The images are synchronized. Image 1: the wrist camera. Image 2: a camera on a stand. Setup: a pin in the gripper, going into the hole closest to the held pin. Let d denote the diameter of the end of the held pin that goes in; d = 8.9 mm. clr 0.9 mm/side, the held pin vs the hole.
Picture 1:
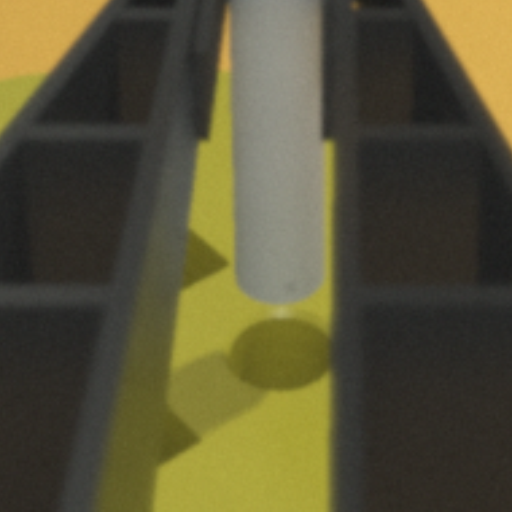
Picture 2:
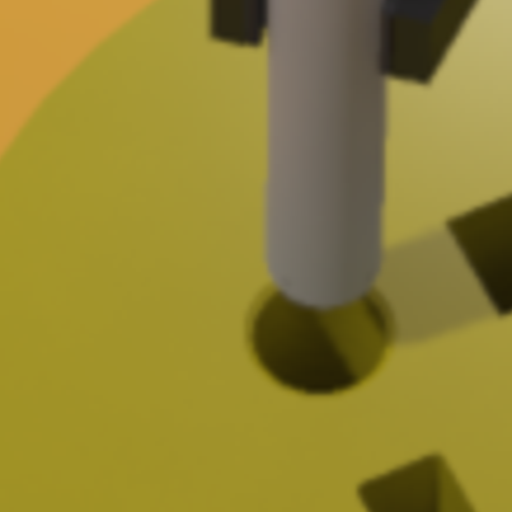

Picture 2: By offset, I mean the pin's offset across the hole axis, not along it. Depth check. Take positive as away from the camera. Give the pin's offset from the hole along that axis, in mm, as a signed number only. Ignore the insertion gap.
+0.8
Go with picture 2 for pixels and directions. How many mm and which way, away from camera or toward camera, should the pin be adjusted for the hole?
0.8 mm toward the camera.
